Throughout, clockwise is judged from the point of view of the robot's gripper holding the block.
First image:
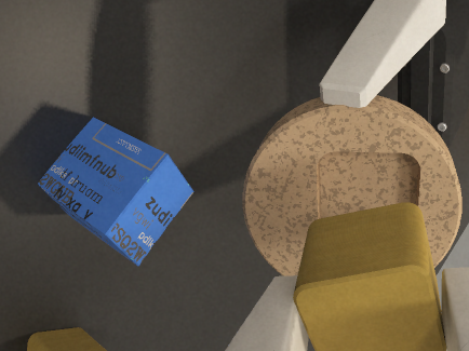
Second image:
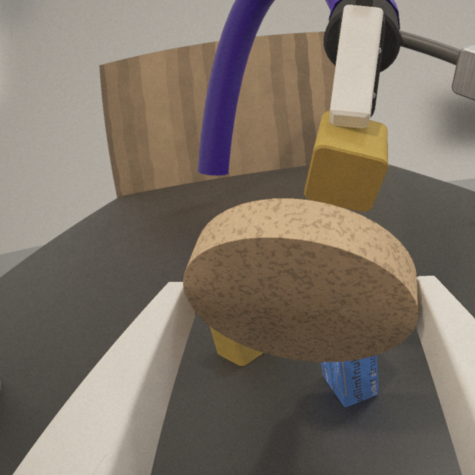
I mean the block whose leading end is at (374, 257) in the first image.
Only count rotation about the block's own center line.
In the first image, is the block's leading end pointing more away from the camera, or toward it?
Away
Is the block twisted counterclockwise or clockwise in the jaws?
Counterclockwise
